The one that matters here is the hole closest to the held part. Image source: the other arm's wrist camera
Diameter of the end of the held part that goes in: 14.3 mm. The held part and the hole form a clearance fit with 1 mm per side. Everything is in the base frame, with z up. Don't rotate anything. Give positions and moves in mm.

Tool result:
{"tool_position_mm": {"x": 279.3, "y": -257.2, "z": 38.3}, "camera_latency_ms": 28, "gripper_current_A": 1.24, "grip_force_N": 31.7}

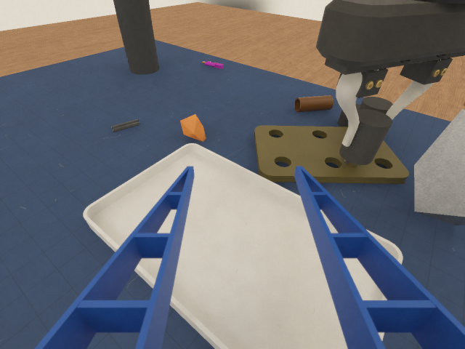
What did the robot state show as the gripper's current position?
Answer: {"x": 279.3, "y": -257.2, "z": 38.3}

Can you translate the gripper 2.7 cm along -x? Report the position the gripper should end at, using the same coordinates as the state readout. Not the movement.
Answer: {"x": 252.3, "y": -257.2, "z": 38.3}

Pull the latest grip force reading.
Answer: 31.7 N
